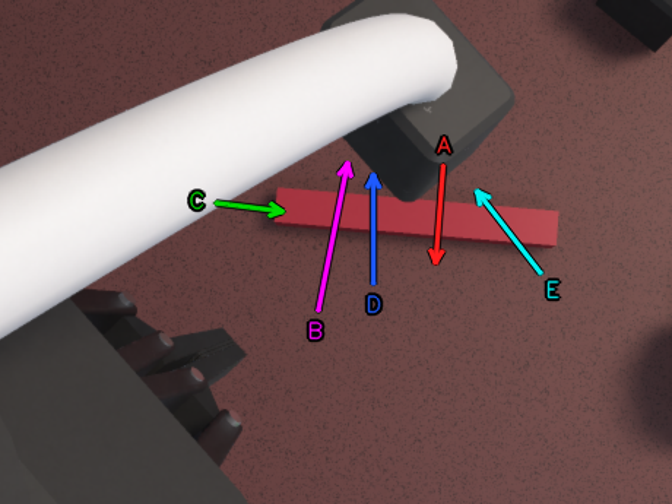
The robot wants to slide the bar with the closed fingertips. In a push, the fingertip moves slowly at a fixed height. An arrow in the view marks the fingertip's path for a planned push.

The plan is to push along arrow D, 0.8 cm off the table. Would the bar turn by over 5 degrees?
Yes.
